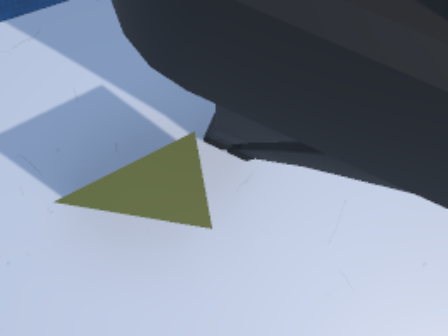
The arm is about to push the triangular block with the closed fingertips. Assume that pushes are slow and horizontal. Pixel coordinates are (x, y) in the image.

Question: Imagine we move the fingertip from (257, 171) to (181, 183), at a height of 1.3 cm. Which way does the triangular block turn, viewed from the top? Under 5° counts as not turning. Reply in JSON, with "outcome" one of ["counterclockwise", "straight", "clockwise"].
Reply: {"outcome": "straight"}
